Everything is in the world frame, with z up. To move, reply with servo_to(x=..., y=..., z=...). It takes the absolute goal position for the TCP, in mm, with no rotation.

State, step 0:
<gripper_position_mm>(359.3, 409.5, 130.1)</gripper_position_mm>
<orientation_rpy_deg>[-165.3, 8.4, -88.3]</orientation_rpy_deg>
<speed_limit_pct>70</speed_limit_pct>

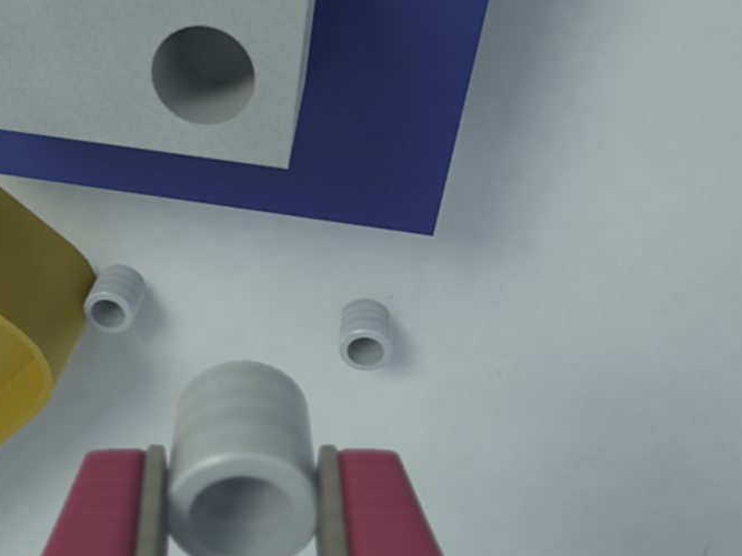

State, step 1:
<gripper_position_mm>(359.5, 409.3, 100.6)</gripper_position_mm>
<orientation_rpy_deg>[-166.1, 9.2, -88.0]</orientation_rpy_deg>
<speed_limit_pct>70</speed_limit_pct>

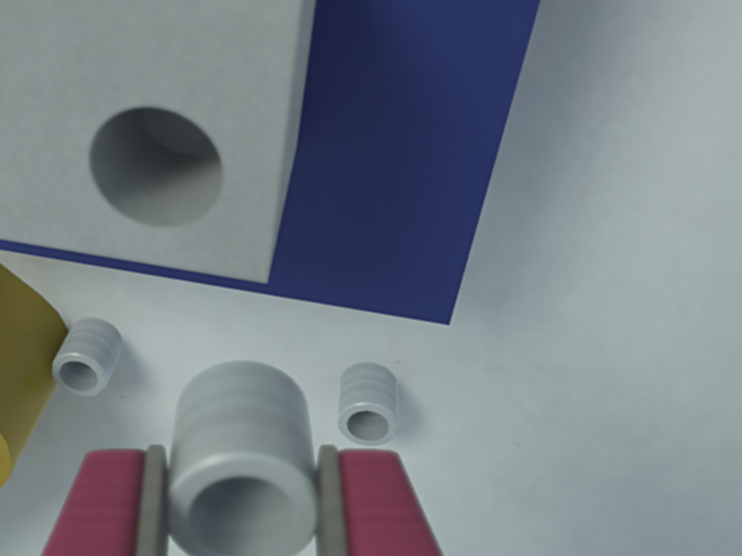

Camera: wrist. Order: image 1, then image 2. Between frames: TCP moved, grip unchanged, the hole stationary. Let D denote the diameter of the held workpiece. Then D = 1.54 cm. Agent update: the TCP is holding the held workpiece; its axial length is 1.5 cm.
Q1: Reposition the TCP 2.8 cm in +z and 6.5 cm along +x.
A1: servo_to(x=424.5, y=409.3, z=128.6)

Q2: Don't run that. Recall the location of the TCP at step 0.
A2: (359.3, 409.5, 130.1)
